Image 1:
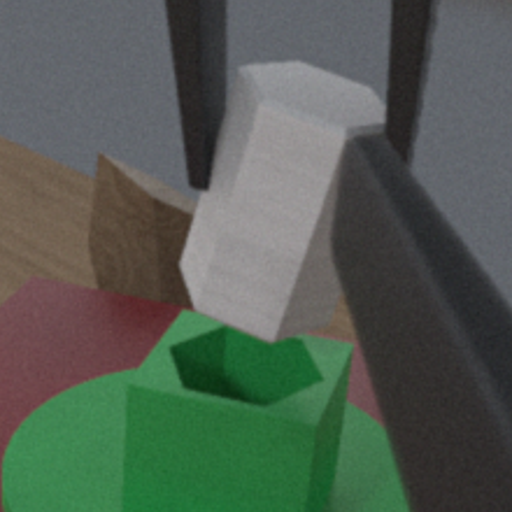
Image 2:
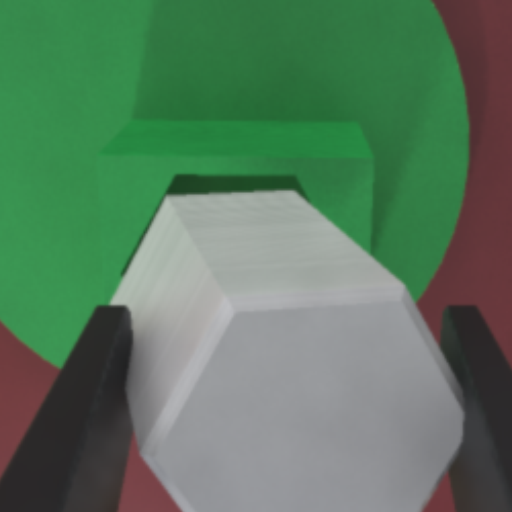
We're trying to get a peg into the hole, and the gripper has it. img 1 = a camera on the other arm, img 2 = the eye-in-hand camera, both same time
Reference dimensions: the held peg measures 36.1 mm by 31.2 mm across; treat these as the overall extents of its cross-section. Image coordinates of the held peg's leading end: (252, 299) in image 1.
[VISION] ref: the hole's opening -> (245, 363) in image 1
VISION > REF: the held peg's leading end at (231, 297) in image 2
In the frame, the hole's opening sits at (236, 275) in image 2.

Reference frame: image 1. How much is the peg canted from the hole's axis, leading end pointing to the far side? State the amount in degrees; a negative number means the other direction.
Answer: 2.9

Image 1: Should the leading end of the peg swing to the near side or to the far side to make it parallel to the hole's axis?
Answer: Near side

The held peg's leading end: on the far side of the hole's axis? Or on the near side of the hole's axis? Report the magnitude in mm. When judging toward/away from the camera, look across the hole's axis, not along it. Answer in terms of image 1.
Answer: 1 mm to the far side

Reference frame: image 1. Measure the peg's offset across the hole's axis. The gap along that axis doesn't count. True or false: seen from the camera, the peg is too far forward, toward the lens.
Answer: False

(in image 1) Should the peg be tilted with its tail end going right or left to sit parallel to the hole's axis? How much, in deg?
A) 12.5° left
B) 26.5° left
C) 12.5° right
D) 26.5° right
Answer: A

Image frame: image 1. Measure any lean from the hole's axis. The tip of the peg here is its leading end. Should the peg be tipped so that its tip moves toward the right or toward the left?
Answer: Its tip should move toward the right.
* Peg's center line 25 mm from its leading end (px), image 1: (285, 202)
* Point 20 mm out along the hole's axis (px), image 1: (252, 284)
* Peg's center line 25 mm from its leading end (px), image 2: (266, 355)
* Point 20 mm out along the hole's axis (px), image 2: (230, 314)
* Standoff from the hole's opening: 16 mm
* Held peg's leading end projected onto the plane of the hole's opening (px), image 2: (236, 268)
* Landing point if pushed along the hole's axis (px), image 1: (246, 360)
